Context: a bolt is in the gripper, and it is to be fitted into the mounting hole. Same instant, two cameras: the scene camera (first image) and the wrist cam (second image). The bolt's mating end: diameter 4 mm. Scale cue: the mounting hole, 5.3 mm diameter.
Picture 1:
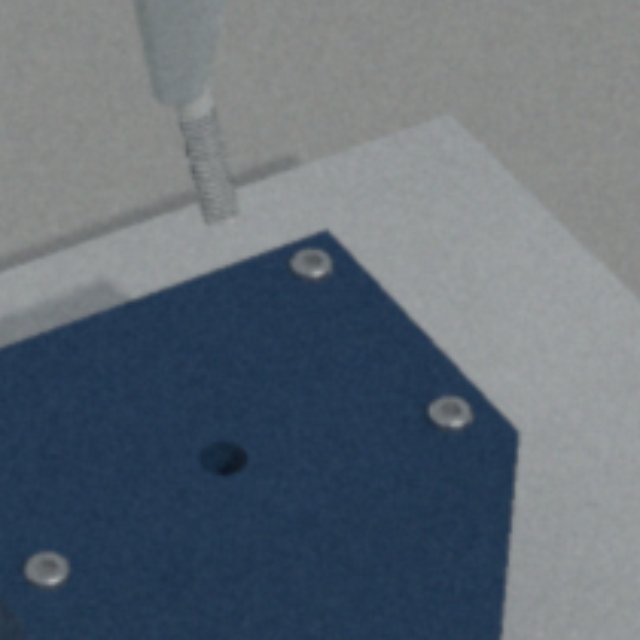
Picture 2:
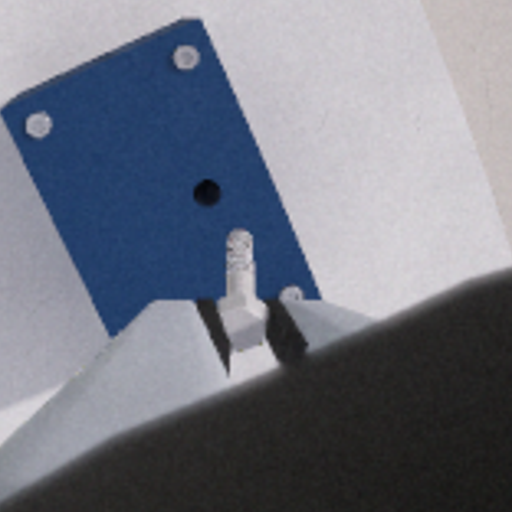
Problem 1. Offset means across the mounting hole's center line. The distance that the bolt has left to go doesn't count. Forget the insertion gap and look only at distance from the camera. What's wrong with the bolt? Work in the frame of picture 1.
Too close to the camera.
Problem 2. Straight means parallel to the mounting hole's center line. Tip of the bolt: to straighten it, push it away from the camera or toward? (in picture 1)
Away
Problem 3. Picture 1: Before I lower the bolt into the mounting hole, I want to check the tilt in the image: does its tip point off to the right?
Yes
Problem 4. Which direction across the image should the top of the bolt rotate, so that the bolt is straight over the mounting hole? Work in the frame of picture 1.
Right
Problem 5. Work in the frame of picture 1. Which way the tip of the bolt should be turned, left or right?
It should be turned to the left.
